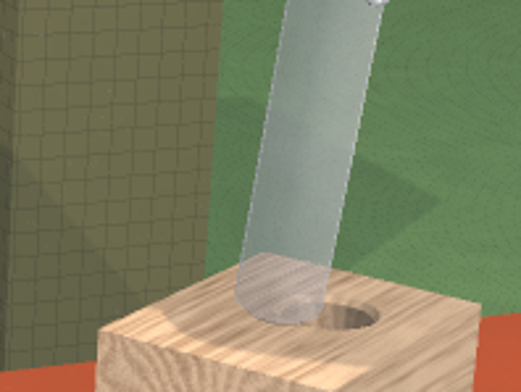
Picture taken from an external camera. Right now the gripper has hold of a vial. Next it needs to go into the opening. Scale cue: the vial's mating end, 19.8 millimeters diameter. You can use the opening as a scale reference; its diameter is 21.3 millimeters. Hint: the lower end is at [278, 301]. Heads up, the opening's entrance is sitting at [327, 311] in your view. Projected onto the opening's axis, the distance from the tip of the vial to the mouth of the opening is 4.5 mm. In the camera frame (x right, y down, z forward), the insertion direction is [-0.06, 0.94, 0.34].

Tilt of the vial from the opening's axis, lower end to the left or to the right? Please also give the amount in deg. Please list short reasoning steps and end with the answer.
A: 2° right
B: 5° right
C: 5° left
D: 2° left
Lower end at [278, 301]
50 mm back along its center line: [315, 107]
If it were straight, that would be at [295, 82]
The difference has a component of 22.2 px to the right
At about 4.69 px/mm, that's 22.2 / 4.69 = 4.7 mm
Its rear end leans asin(4.7 / 50) = 5° that way, so its lower end points to the left
Answer: C
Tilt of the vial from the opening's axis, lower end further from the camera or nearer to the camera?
further
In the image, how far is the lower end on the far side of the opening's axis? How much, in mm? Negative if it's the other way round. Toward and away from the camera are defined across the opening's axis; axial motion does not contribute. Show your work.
Lower end at [278, 301], opening at [327, 311]
Gap along the axis ≈ 4.5 mm
Pushed straight in, it lands at [276, 321]
Its miss has a component of 13.6 px nearer to the camera
Scale that way ≈ 1.46 px/mm
Offset = 13.6 / 1.46 = 9.3 mm
Answer: -9.3
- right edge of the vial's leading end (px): [317, 308]
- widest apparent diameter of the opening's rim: 94 px
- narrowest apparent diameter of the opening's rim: 30 px
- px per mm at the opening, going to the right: 4.4
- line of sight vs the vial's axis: 57°
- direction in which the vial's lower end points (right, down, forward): [-0.13, 0.81, 0.57]
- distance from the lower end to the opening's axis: 14.5 mm
